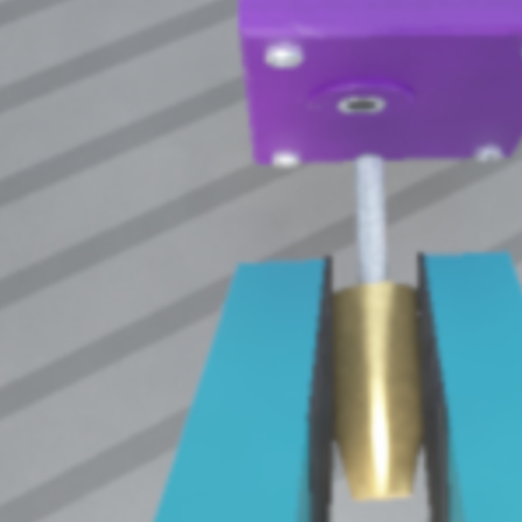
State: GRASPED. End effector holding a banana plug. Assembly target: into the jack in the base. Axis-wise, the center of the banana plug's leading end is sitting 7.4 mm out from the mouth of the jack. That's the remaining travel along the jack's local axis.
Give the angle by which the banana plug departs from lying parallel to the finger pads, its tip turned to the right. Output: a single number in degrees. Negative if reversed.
-1

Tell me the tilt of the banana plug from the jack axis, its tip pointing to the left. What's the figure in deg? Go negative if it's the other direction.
1
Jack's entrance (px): x=361, y=105
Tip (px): x=368, y=157
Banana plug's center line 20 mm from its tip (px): x=374, y=309
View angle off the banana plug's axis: 71 degrees
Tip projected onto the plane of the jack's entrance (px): x=366, y=106
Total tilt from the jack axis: 3 degrees
